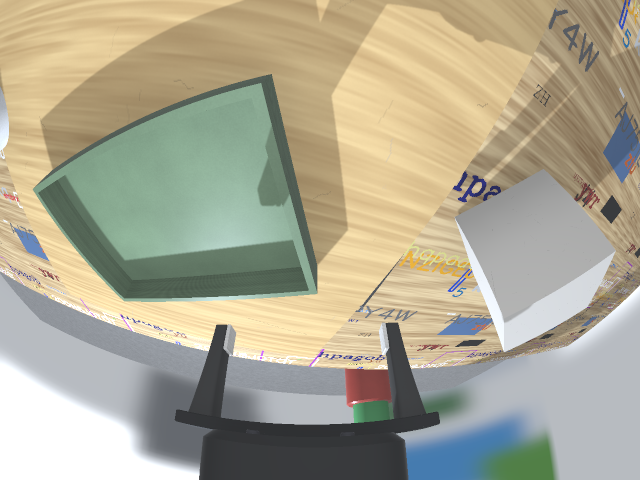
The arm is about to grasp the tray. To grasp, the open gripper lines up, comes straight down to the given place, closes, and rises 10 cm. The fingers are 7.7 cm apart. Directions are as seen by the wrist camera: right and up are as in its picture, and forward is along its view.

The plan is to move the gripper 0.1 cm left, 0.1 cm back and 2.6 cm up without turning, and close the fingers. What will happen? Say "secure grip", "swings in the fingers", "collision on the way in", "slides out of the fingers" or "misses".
misses

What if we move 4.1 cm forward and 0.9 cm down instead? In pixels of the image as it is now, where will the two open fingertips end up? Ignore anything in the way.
(253, 321) and (365, 319)

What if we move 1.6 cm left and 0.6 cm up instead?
(205, 315) and (349, 317)
